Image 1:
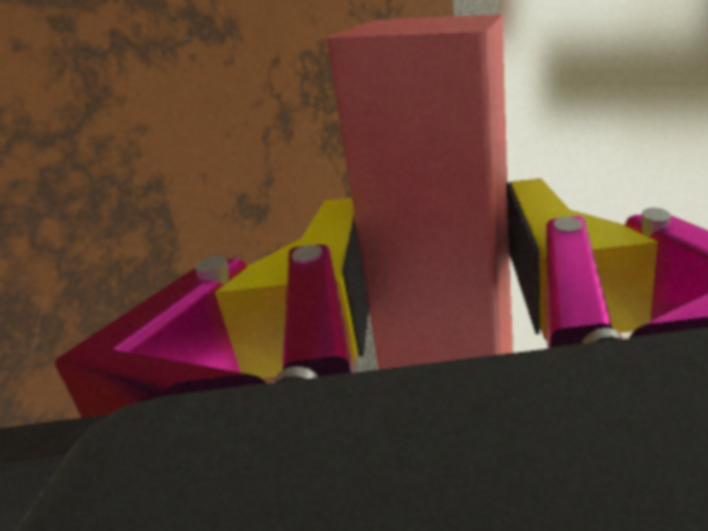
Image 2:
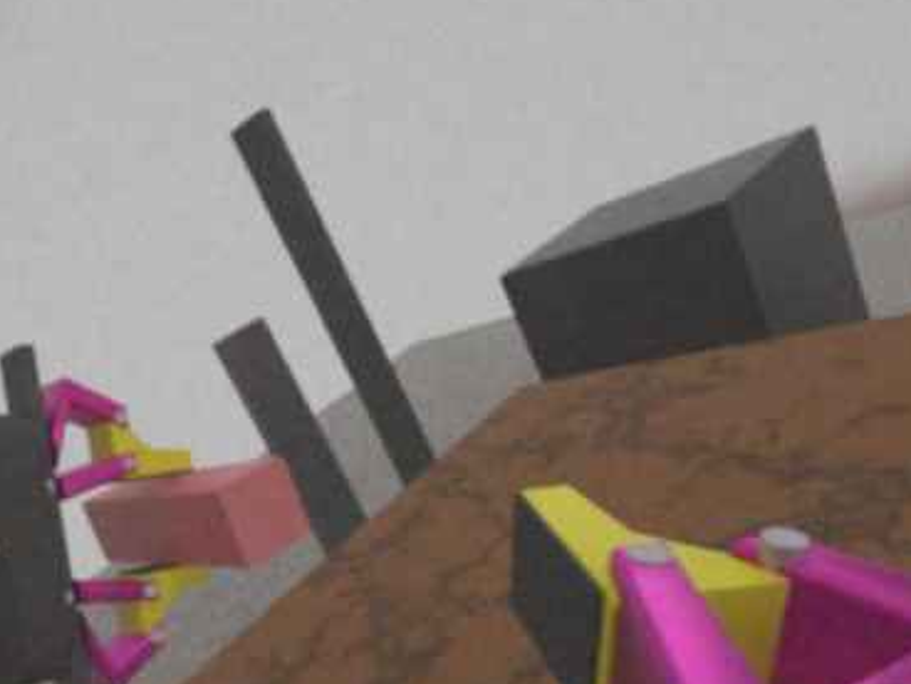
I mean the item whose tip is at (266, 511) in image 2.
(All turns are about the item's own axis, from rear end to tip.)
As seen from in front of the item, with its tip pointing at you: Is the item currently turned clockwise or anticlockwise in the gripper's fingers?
Anticlockwise
